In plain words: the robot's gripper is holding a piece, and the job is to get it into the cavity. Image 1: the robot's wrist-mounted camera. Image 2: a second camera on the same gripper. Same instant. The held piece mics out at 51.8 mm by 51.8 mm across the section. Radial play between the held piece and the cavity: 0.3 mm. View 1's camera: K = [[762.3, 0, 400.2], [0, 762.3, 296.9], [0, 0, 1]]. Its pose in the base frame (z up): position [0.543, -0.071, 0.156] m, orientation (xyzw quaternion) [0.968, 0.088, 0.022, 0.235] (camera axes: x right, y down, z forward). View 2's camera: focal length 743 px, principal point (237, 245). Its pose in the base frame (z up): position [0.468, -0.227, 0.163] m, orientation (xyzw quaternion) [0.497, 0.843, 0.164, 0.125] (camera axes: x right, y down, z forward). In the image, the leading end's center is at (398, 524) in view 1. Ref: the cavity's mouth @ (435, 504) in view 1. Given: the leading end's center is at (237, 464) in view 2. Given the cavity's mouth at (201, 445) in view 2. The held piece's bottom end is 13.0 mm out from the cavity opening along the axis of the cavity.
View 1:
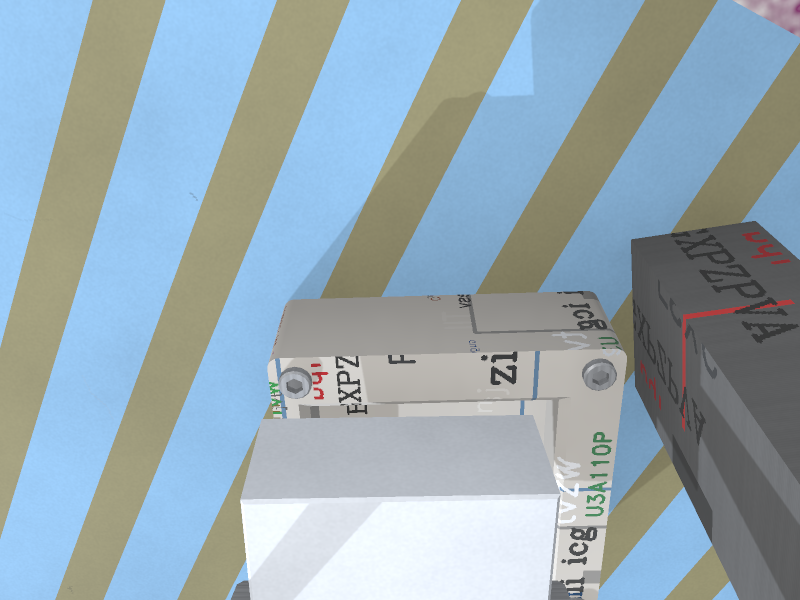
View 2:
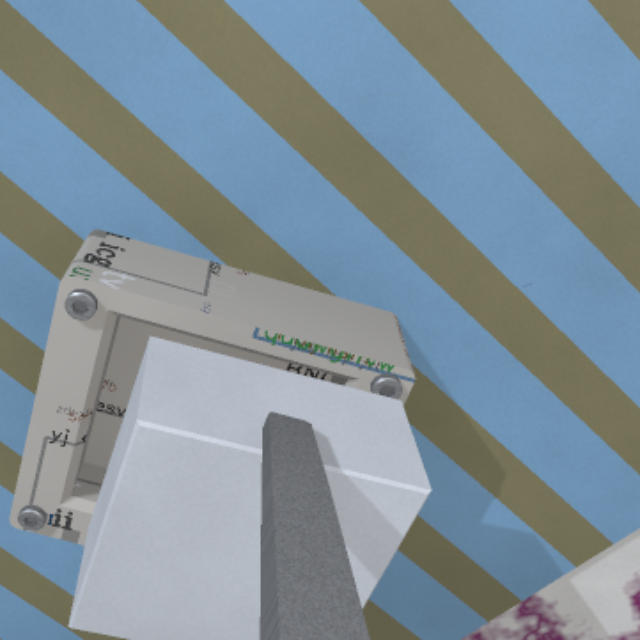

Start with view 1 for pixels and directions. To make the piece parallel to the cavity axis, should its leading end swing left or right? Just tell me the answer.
right
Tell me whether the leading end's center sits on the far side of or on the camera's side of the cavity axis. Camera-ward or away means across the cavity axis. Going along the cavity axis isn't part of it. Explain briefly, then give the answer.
View 1: leading end at (398, 524), cavity at (435, 504)
View 2: leading end at (237, 464), cavity at (201, 445)
Let g be the gap along the axis, d the offset away from view 1's camera, and s the offset to the right in view 1
s ≈ -8.2 mm
In view 1 it looks 3.5 mm out along the axis: 0.68 g + 0.74 d + 0.03 s = 3.5
In view 2 it looks 8.1 mm across the axis (right is positive): -0.99 d - 0.15 s = 8.1
Solving: g = 13.1 mm, d = -6.9 mm
So: camera's side
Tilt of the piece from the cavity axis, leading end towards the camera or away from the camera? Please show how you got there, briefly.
If it were straight, the piece would be seen about 44° from end-on
It's seen about 39° from end-on
Its tail end leans 44 - 39 = 5° towards the camera, so its leading end points away from the camera
So: away
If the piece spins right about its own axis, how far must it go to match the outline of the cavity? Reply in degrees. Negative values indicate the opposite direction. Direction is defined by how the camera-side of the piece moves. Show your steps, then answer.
Across its leading end, its midline runs from (274, 526) to (521, 521)
Matched to the cavity, that would run from (274, 529) to (521, 518)
So it's rolled about 2° right
So: -2
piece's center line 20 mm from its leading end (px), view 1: (400, 597)
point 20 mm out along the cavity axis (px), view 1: (440, 574)
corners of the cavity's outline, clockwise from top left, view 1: (308, 411), (560, 405), (546, 585), (327, 590)
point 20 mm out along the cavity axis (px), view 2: (192, 509)
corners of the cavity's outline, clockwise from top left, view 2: (115, 320), (348, 384), (276, 554), (69, 501)
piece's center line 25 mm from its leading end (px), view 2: (240, 562)
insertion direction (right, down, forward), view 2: [0.05, -0.40, 0.92]
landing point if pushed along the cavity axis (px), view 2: (240, 425)
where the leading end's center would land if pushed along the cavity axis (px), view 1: (398, 481)
